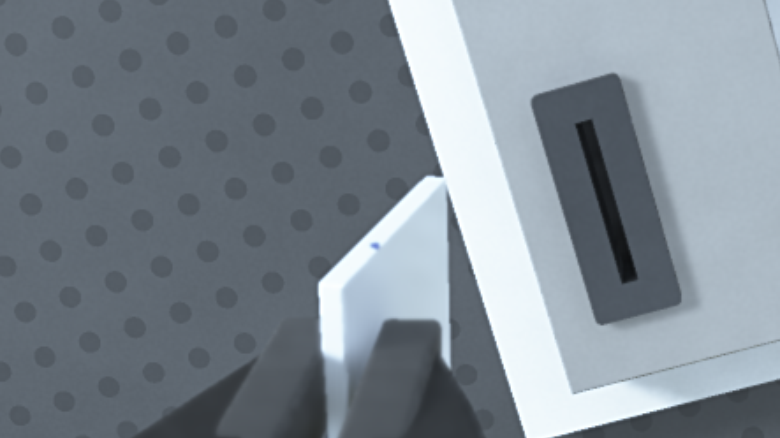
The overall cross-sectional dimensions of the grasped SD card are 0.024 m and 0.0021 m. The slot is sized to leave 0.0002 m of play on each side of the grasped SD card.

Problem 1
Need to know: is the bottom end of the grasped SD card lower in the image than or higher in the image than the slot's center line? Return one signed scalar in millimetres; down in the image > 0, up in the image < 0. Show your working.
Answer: Leading end at (439, 288), slot at (607, 202)
Gap along the axis ≈ 64.8 mm
Pushed straight in, it lands at (491, 162)
Its miss has a component of 38.8 px up in the image
Scale that way ≈ 6.87 px/mm
Offset = 38.8 / 6.87 = 5.6 mm
Answer: -5.6
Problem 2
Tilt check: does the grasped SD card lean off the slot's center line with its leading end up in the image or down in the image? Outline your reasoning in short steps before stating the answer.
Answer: Leading end at (439, 288)
30 mm back along its center line: (344, 407)
If it were straight, that would be at (399, 385)
The difference has a component of 25.5 px down in the image
At about 11.01 px/mm, that's 25.5 / 11.01 = 2.3 mm
Its rear end leans asin(2.3 / 30) = 4° that way, so its leading end points up in the image
Answer: up
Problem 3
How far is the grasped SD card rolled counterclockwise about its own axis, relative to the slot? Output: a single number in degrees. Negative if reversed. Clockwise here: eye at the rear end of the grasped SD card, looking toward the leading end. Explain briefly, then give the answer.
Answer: Across its leading end, its midline runs from (429, 287) to (449, 288)
Matched to the slot, that would run from (430, 290) to (448, 286)
So it's rolled about 17° clockwise
Answer: -17
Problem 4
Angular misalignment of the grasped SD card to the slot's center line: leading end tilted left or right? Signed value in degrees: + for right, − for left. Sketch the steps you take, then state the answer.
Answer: Leading end at (439, 288)
30 mm back along its center line: (344, 407)
If it were straight, that would be at (399, 385)
The difference has a component of 56.5 px left
At about 11.57 px/mm, that's 56.5 / 11.57 = 4.9 mm
Its rear end leans asin(4.9 / 30) = 9° that way, so its leading end points right
Answer: 9
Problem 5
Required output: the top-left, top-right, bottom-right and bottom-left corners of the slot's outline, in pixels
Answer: (574, 123), (591, 118), (638, 279), (621, 284)
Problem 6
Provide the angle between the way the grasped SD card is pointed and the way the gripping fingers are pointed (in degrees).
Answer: 12
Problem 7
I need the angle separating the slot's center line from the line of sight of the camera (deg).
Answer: 13
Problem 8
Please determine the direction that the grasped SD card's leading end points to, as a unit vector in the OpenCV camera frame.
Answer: [0.22, -0.32, 0.92]
